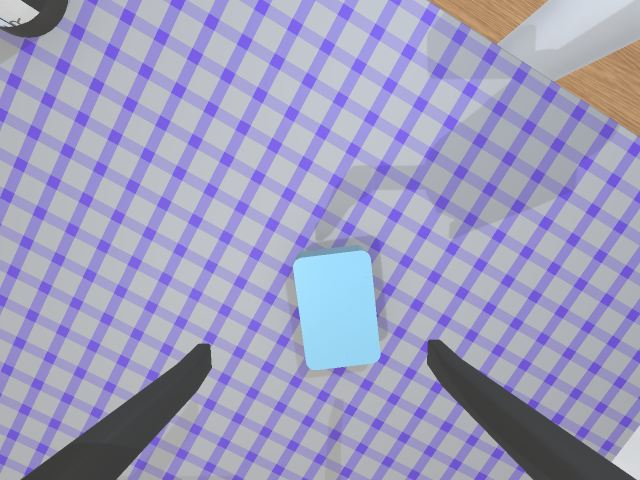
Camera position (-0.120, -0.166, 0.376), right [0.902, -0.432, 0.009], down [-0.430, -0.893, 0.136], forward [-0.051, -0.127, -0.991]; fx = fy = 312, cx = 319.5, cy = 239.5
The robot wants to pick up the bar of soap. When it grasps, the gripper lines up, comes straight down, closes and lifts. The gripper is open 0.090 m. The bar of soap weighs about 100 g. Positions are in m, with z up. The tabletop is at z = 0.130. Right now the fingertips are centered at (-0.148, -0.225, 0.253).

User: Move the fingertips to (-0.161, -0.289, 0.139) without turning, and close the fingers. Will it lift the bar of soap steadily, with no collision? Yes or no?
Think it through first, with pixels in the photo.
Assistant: Open fingertips: (281, 359) and (393, 357)
Their height above the table: 0.009 m
Way in: clear.
The fingers overlap it by 0.016 m from their tips.
They only catch its edge, so the first finger pushes it aside.
Answer: No

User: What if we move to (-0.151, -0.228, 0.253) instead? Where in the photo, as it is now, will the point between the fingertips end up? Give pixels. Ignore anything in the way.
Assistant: (315, 364)

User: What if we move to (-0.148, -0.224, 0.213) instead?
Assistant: (318, 316)

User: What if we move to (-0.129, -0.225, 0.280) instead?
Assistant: (370, 372)

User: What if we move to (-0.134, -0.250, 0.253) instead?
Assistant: (374, 392)
